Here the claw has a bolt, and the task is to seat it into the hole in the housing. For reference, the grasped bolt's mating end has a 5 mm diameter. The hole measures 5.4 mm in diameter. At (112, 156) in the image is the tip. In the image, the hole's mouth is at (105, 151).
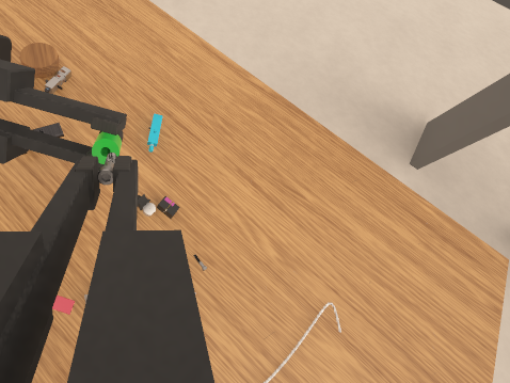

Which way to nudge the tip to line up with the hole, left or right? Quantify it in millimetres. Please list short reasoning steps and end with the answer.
Tip at (112, 156), hole at (105, 151)
Gap along the axis ≈ 8.6 mm
Pushed straight in, it lands at (113, 150)
Its miss has a component of 7.3 px right
Scale that way ≈ 1.89 px/mm
Offset = 7.3 / 1.89 = 3.9 mm
=> Left, 3.9 mm
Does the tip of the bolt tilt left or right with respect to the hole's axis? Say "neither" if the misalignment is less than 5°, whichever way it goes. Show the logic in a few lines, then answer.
Tip at (112, 156)
20 mm back along its center line: (107, 173)
If it were straight, that would be at (107, 173)
The difference has a component of 0.0 px right
At about 2.29 px/mm, that's 0.0 / 2.29 = 0.0 mm
Its rear end leans asin(0.0 / 20) = 0° that way
=> neither
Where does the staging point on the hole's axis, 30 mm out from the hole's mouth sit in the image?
(97, 176)
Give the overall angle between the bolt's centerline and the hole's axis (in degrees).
0°
